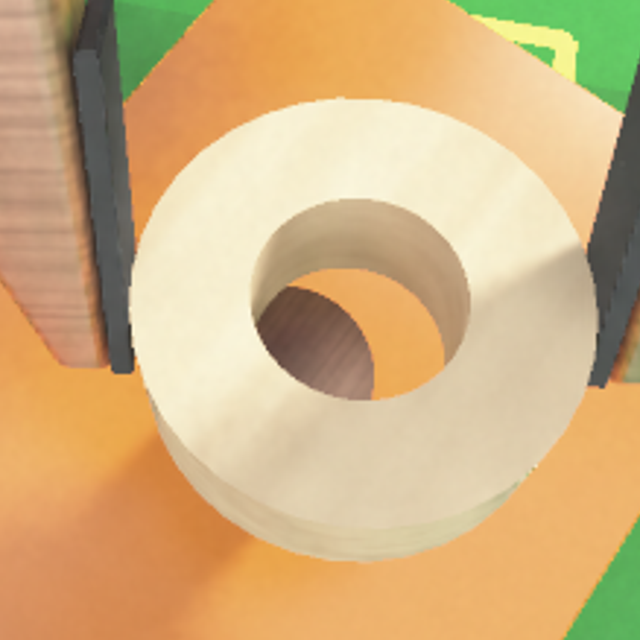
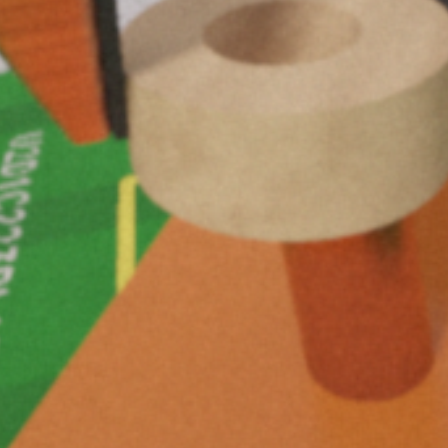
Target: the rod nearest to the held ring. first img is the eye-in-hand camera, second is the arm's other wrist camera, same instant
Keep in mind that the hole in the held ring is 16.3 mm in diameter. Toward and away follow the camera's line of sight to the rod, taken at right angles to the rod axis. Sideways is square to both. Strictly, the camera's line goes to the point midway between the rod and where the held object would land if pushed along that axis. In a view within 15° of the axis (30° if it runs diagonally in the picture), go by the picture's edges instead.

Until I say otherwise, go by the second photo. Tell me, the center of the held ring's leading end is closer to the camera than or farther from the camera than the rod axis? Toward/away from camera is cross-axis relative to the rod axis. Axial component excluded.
Closer
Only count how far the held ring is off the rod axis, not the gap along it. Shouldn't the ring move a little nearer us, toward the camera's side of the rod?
No
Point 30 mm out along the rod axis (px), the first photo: (341, 262)
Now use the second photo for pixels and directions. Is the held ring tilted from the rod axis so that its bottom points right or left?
Left
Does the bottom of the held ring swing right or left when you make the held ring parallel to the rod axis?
Right
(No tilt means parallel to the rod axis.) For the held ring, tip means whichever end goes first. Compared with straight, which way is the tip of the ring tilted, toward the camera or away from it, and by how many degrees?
Away from the camera, 4°
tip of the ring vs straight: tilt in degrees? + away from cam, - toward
+4°
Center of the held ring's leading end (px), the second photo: (287, 142)
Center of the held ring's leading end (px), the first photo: (346, 355)
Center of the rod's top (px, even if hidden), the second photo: (330, 146)
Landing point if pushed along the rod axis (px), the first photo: (342, 362)
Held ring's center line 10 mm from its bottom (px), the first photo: (355, 312)
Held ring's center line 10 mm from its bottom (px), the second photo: (282, 60)
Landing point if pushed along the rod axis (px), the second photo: (291, 162)
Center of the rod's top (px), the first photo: (285, 370)
